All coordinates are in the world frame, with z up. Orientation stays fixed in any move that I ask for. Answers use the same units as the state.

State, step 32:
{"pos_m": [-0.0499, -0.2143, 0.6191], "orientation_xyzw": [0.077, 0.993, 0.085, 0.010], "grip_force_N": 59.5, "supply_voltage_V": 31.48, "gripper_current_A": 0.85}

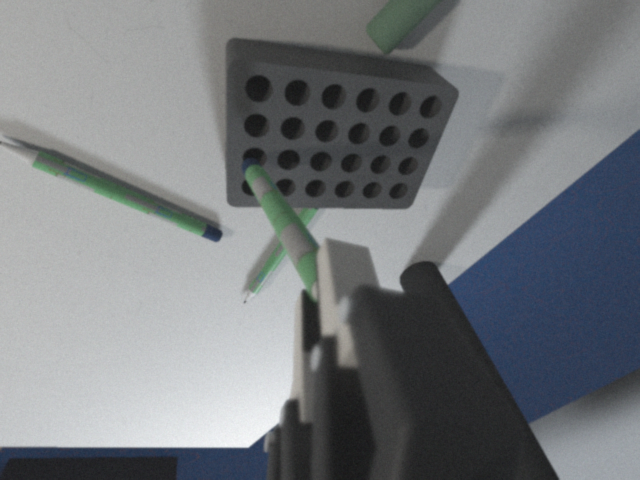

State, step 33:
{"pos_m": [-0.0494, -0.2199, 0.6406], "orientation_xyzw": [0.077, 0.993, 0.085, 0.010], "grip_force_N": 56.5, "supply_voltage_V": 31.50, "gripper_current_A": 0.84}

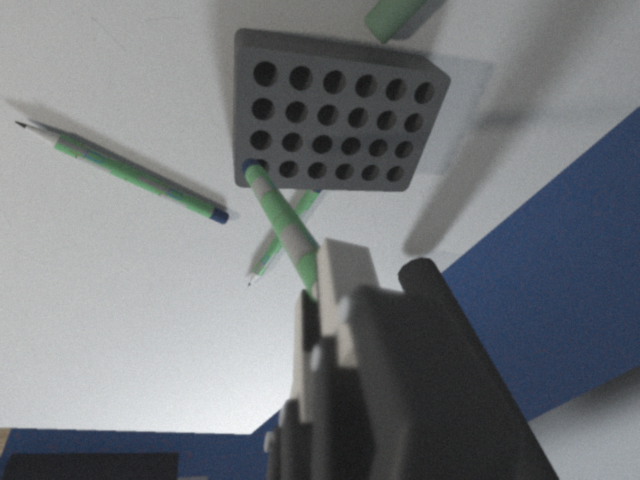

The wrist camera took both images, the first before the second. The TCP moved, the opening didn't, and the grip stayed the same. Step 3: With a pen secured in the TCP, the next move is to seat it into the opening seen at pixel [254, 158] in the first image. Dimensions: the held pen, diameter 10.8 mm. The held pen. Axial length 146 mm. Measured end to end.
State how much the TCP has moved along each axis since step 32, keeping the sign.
[0.0005, -0.0056, 0.0215]
